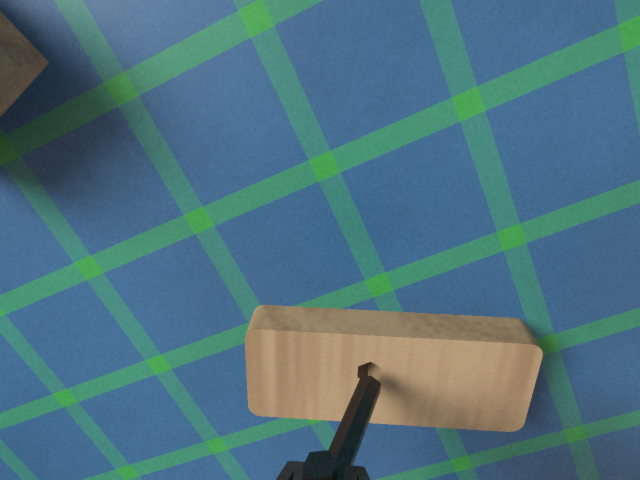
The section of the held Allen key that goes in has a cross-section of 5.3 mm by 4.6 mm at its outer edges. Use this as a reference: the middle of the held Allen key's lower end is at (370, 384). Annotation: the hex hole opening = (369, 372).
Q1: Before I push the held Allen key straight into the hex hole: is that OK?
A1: Not yet. Swing the held Allen key's rear end 17.4° right, pivoting on its tip. Then guide it straight in.
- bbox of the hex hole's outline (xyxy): [357, 362, 381, 382]
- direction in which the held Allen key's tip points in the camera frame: [0.36, -0.39, 0.85]
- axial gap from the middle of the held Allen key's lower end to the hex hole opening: 4 mm
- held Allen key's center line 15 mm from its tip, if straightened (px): (373, 438)
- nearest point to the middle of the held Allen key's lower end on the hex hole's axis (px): (370, 384)
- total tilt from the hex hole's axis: 17.4°
